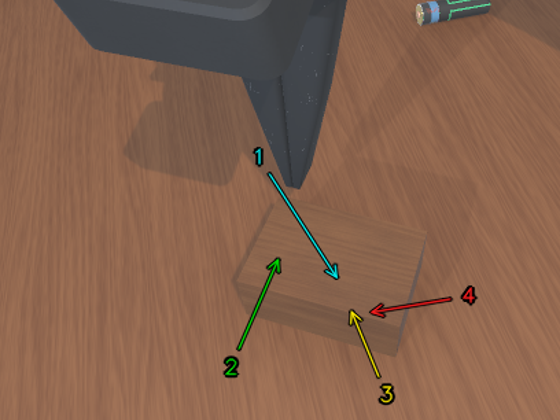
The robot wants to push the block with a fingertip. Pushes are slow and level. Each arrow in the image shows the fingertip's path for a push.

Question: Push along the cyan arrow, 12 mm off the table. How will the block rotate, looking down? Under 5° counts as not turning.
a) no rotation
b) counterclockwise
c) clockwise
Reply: b
